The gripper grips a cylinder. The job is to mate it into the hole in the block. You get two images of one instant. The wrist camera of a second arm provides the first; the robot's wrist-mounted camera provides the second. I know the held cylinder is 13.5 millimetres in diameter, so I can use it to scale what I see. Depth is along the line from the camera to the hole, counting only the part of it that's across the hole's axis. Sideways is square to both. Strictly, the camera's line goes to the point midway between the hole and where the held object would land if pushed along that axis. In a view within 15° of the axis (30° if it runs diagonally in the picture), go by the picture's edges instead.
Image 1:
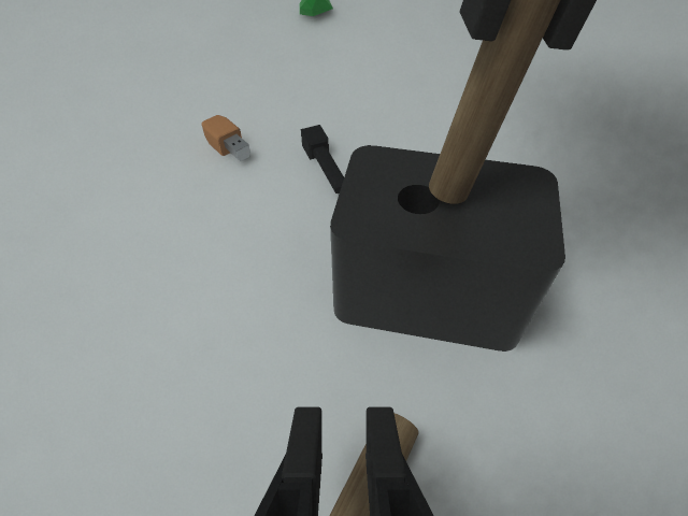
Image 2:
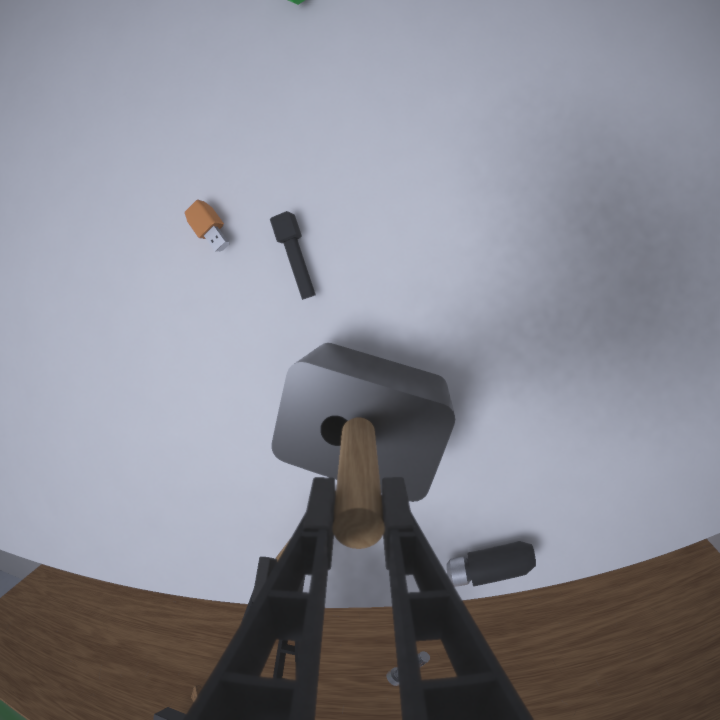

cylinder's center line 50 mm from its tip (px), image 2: (358, 495)
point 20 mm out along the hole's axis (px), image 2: (325, 450)
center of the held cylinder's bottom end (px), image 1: (448, 189)
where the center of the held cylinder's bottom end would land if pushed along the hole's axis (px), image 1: (447, 195)

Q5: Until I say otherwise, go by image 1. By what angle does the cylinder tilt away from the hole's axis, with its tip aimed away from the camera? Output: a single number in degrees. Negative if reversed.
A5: -3

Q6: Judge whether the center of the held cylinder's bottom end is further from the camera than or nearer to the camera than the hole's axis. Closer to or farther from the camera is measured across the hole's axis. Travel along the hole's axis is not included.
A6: further

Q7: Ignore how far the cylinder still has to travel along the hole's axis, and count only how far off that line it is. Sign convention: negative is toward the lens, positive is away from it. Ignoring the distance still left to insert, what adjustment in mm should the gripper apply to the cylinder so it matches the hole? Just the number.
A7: -3.9
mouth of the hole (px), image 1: (418, 199)
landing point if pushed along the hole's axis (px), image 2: (359, 430)
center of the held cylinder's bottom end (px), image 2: (358, 432)
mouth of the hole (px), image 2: (336, 430)
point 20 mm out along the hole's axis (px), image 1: (426, 151)
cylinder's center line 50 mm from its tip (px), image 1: (510, 43)
